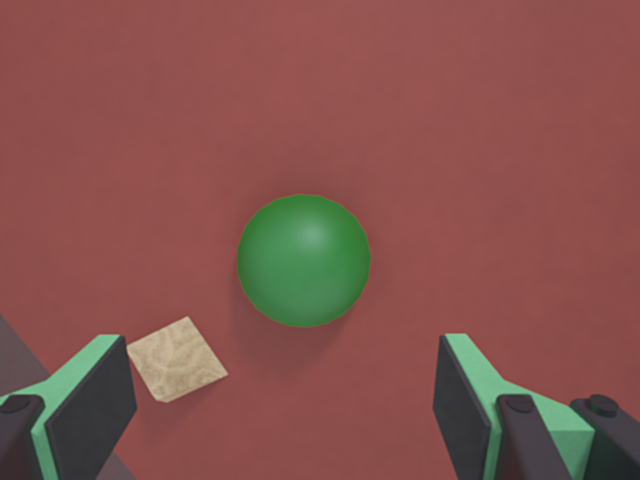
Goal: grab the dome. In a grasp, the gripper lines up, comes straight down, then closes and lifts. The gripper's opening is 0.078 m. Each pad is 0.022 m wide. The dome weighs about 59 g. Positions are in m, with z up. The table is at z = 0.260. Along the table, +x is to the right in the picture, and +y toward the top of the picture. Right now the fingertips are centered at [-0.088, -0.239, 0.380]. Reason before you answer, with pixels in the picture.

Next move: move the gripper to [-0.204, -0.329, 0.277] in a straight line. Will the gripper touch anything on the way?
Path of the gripper's tip: [283, 372] to [97, 394]
Height above the table: 0.120 m to 0.017 m
After 0.167 m, a finger hits the pyramid at [176, 392].
Answer: Yes
